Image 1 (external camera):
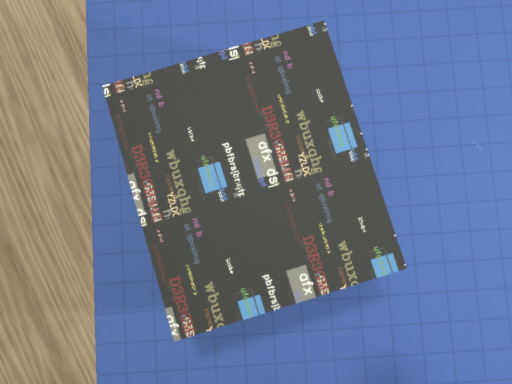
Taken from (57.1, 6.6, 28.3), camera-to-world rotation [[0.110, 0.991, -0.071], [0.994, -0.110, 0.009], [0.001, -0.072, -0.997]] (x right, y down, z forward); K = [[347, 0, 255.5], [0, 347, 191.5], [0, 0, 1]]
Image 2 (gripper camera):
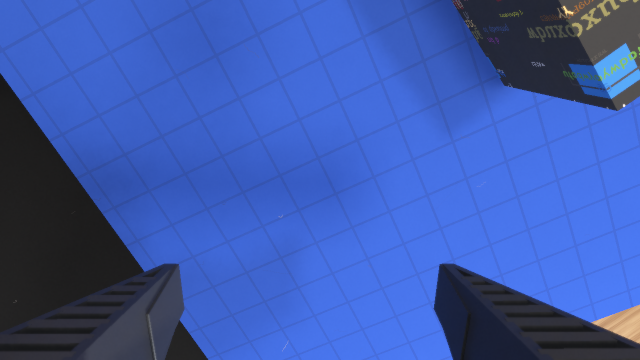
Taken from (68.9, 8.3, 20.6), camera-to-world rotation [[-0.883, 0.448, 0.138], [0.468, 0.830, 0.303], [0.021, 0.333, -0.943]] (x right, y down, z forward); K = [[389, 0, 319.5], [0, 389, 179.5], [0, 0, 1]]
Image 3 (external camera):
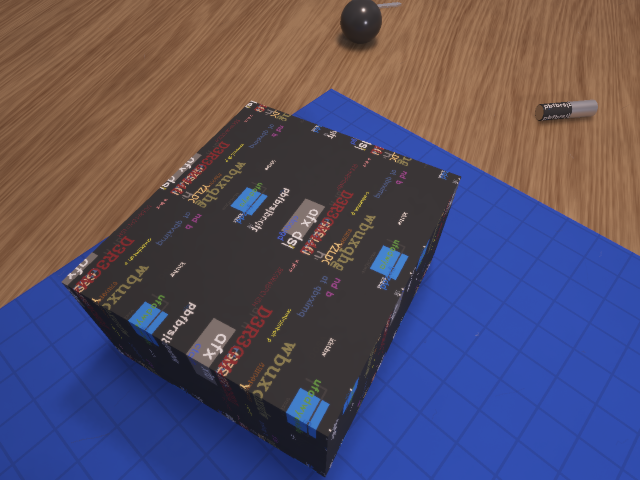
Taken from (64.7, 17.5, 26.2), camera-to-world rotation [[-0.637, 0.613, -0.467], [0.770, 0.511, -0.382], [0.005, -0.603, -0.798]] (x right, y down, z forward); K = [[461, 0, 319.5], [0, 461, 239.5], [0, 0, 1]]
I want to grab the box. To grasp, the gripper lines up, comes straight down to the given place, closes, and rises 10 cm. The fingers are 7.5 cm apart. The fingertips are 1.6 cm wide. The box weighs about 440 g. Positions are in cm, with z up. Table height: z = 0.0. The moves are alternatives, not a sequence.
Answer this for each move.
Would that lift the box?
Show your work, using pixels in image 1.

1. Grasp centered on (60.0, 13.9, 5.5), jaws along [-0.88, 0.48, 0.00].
Open fingertips: (351, 303) and (392, 195)
Their height above the table: 5.5 cm
Way in: clear.
The fingers overlap it by 2.5 cm from their tips.
They meet a corner or a slope.
That's too steep for friction to hold.
Answer: No

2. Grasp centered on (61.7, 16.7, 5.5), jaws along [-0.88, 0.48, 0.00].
Open fingertips: (397, 324) and (437, 216)
Their height above the table: 5.5 cm
Way in: clear.
Between the pads: nothing. They close 1.0 cm to the side of it.
Answer: No
